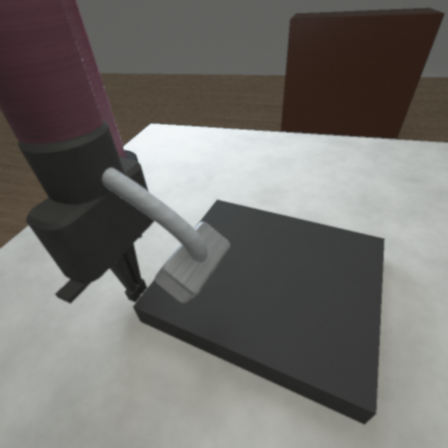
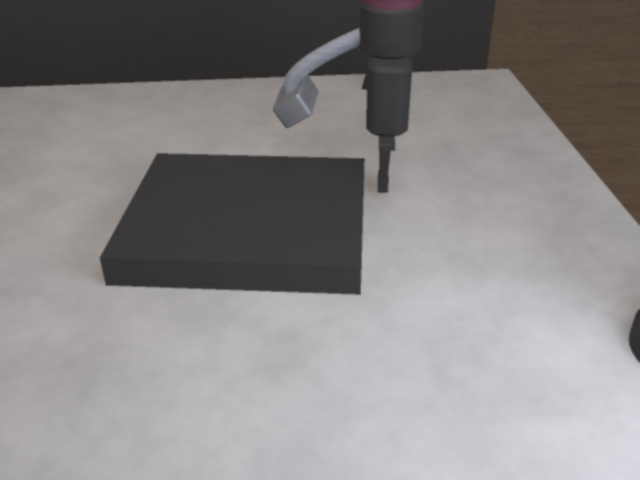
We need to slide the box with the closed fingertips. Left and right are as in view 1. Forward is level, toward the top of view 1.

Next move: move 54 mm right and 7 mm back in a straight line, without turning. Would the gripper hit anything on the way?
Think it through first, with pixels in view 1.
Path of the gripper's tip: (137, 293) to (185, 296)
Height above the table: 9 mm to 9 mm
After 15 mm, a finger hits the box at (152, 286).
Answer: Yes.
